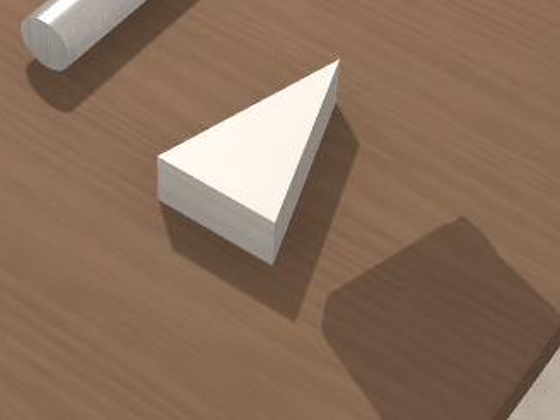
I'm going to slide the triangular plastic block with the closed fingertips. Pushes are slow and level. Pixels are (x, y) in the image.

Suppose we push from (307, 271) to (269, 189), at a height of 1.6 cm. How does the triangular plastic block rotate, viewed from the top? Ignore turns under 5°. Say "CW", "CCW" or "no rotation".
CW
